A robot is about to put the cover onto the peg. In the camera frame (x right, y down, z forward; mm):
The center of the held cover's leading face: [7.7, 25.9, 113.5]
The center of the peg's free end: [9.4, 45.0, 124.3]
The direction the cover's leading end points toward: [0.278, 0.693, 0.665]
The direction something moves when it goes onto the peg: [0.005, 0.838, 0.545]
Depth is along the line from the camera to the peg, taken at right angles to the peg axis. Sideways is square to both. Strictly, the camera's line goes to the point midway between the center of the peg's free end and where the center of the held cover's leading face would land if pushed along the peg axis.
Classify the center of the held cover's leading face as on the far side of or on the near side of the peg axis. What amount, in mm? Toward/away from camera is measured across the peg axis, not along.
1.2 mm to the far side
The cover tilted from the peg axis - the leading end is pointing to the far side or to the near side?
far side
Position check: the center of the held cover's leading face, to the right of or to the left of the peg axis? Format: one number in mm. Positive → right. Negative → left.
-1.8
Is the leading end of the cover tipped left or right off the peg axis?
right
